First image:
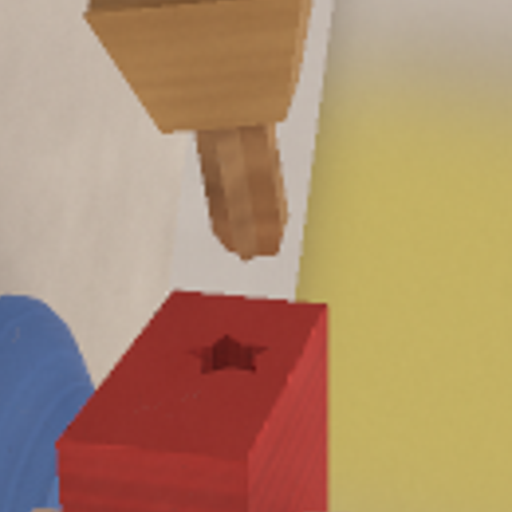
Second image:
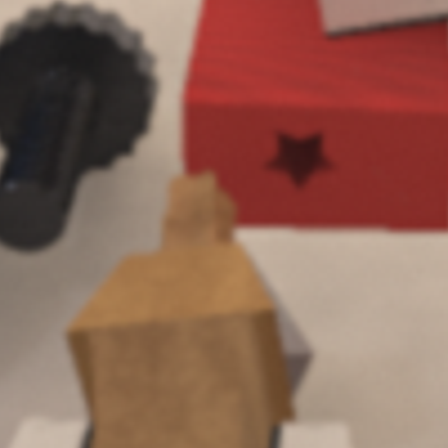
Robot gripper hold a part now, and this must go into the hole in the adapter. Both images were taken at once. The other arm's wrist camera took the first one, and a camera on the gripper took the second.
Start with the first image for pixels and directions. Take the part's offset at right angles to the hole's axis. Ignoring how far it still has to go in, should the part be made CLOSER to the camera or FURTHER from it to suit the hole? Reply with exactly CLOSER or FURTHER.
CLOSER
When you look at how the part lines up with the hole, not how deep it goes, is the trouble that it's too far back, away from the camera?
Yes
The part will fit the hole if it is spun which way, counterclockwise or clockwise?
clockwise
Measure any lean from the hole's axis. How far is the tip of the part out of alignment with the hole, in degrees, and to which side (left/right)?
8 degrees, right
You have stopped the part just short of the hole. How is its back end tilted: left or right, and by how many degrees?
Left, 8°
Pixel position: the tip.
[256, 249]
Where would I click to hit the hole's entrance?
[227, 355]
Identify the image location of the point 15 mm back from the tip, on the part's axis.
[236, 129]
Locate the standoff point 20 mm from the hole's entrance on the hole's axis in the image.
[222, 184]
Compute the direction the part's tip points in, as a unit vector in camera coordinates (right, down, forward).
[0.13, 0.93, 0.34]
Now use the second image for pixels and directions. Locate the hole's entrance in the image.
[300, 158]
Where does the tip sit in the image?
[198, 188]
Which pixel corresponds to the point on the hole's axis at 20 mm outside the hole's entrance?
[292, 252]
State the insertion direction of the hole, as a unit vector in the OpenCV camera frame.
[0.01, -0.46, 0.89]
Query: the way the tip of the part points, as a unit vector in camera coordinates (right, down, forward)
[-0.05, -0.57, 0.82]
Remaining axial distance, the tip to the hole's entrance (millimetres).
7 mm
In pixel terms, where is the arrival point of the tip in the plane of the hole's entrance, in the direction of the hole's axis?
[203, 155]
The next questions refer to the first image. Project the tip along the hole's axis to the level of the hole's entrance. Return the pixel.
[257, 307]
